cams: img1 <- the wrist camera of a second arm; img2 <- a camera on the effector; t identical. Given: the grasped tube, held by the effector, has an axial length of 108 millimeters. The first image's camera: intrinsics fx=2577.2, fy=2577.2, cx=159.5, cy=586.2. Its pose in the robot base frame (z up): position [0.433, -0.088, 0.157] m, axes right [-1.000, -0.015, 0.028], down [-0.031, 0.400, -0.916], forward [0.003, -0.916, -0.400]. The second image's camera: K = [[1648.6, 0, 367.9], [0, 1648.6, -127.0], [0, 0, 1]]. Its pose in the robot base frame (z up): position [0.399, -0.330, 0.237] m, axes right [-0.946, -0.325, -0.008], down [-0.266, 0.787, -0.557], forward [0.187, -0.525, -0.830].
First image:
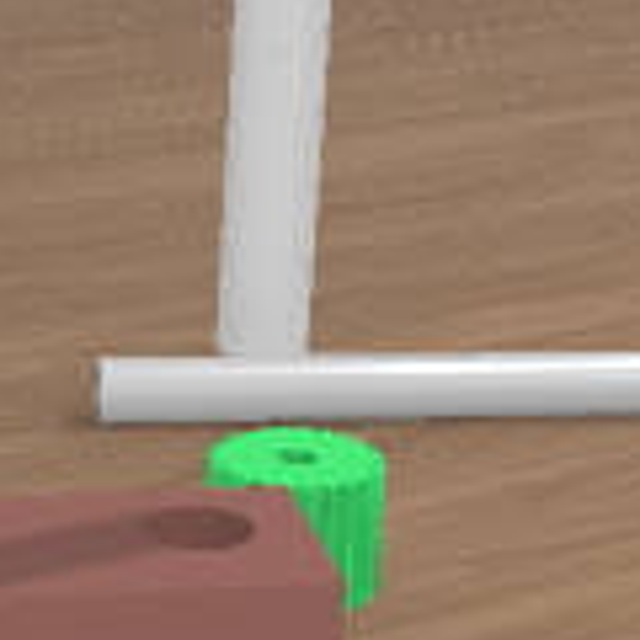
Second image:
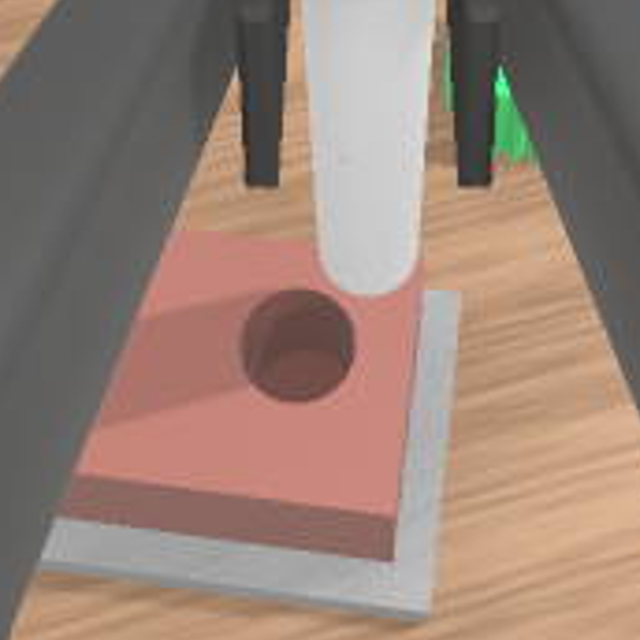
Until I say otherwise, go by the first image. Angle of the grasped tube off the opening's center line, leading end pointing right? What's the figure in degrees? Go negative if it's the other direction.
-1

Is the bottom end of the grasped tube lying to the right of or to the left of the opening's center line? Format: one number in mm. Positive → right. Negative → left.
7.0

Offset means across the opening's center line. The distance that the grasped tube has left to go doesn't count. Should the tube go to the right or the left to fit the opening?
It should go to the left.

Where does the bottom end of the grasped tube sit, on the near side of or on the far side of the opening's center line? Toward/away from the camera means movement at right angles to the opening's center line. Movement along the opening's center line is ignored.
Far side

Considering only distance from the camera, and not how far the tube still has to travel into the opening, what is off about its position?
It is too far from the camera
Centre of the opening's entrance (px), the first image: [198, 528]
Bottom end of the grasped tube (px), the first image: [261, 347]
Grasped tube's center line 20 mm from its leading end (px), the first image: [271, 191]
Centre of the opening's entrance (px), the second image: [297, 344]
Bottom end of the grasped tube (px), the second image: [368, 248]
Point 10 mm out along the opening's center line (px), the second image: [294, 318]
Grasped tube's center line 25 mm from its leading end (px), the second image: [368, 163]
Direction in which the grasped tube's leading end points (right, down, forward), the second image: [0.00, 0.54, 0.84]
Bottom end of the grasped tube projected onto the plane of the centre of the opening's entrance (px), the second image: [369, 312]
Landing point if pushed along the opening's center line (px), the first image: [254, 509]

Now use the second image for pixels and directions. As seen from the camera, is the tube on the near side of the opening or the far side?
far

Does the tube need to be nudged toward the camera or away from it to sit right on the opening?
Toward it
